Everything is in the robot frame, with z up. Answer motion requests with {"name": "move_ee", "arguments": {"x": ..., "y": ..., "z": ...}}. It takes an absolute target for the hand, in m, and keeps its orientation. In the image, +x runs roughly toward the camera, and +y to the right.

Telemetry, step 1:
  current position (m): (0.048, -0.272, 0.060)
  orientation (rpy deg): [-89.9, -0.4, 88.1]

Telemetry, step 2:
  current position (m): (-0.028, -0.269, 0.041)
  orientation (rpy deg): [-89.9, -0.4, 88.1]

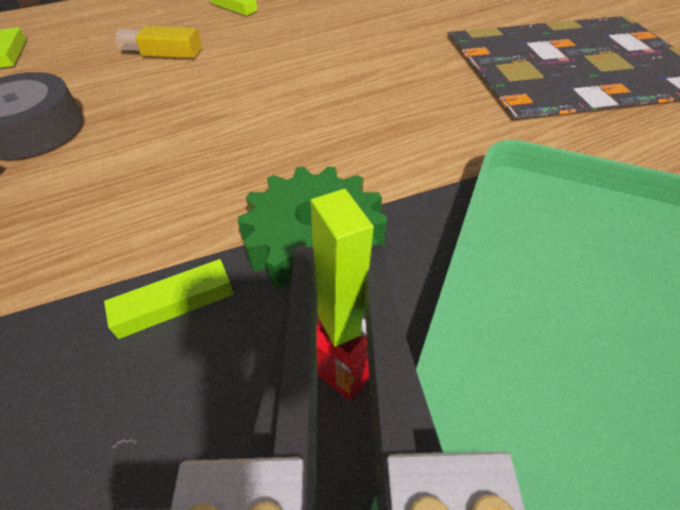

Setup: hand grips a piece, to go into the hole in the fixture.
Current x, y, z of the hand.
(-0.028, -0.269, 0.041)
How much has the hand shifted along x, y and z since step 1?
(-0.076, 0.003, -0.019)
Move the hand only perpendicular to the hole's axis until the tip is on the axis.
{"name": "move_ee", "arguments": {"x": -0.030, "y": -0.268, "z": 0.041}}
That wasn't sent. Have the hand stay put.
{"name": "move_ee", "arguments": {"x": -0.028, "y": -0.269, "z": 0.041}}
